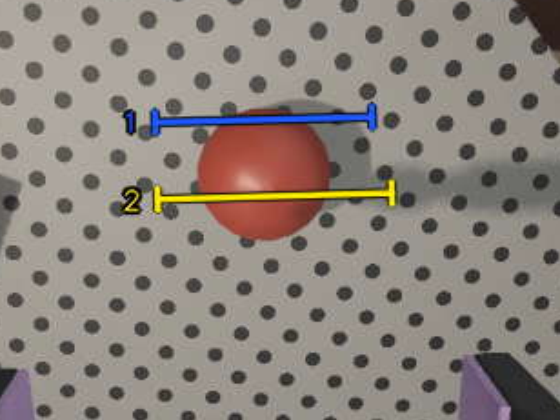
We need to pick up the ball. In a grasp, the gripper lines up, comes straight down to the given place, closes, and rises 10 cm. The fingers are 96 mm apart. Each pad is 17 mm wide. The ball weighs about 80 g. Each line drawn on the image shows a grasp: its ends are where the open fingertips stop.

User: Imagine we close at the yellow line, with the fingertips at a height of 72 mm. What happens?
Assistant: The fingers miss it, and close on air.
